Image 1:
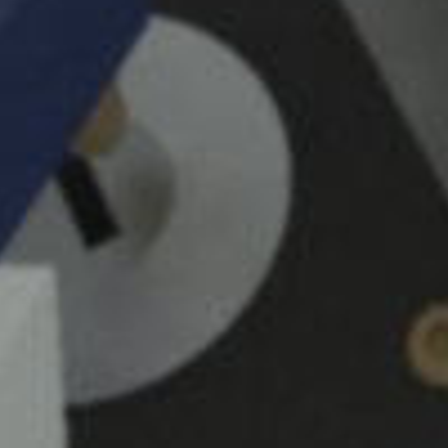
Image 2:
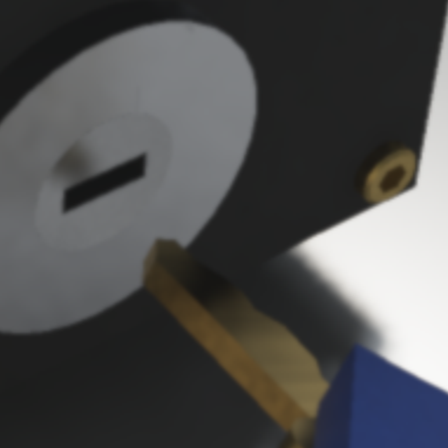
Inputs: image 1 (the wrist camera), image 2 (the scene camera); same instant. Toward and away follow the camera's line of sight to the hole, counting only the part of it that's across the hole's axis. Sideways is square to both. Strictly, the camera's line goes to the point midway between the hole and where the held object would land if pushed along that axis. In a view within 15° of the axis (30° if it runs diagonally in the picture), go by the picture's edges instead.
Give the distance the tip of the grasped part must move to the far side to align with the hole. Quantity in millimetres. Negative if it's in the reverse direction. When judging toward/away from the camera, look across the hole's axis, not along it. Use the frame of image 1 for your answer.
-1.5
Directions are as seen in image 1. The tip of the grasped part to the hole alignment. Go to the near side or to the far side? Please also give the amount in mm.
1.5 mm to the near side
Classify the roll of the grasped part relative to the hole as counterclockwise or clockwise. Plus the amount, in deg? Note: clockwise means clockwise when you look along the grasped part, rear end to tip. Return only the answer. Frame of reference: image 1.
30 degrees clockwise
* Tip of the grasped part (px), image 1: (110, 123)
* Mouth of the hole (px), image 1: (84, 198)
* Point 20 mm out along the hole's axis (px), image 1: (21, 86)
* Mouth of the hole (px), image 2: (104, 182)
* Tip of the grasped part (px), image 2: (159, 250)
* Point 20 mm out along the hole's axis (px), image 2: (253, 332)
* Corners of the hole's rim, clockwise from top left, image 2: (62, 189), (146, 150), (145, 176), (61, 214)
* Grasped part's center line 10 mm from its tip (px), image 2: (233, 324)
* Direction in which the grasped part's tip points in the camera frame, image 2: [-0.55, -0.58, 0.60]
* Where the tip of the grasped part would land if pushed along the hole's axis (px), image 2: (119, 210)
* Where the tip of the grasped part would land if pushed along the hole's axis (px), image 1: (125, 154)
